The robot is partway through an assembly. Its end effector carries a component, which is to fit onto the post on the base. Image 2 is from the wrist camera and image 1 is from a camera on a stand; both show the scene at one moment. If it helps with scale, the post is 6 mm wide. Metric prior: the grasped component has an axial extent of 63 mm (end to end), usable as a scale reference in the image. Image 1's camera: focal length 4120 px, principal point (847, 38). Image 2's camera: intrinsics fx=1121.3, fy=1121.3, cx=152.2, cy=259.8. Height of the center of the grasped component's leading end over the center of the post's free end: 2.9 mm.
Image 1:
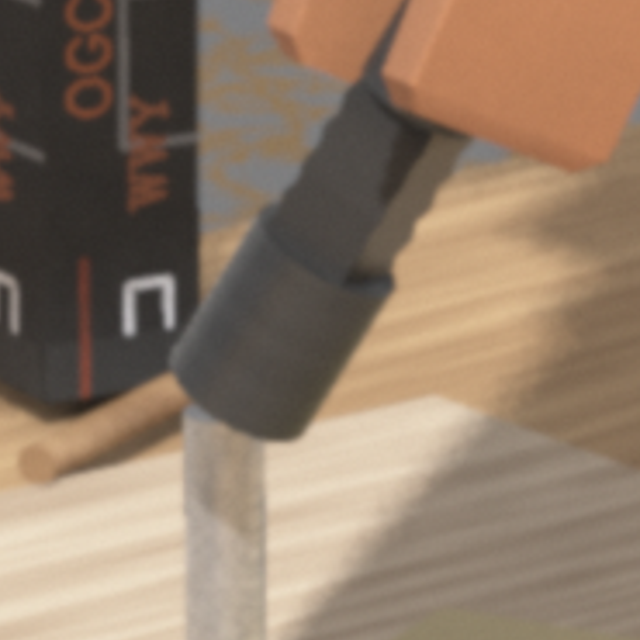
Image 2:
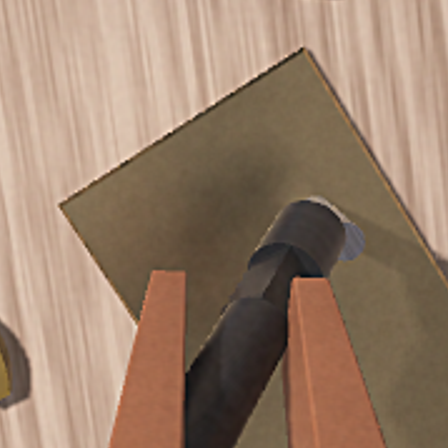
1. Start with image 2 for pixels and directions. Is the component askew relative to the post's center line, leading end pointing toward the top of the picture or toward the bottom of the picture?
Up

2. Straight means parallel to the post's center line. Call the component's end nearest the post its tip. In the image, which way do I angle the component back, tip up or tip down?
Tip down

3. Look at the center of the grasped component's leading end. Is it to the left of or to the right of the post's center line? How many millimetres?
Left, 5.9 mm

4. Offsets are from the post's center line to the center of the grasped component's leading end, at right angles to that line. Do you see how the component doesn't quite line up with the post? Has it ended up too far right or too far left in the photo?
It's ended up too far left.

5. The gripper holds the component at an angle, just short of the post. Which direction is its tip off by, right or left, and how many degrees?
Right, 21 degrees

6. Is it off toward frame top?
Yes

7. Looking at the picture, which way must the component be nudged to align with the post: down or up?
Down
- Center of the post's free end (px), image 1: (224, 411)
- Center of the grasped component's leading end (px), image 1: (236, 397)
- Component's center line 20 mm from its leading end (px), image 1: (371, 178)
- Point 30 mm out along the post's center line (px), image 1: (222, 18)
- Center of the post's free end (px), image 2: (345, 242)
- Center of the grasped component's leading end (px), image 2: (310, 232)
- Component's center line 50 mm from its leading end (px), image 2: (196, 432)
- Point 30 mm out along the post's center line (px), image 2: (379, 277)
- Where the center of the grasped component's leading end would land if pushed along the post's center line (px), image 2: (308, 229)
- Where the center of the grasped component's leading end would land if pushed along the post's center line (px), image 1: (236, 435)

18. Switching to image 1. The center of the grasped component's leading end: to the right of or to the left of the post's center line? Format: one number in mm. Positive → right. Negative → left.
0.9
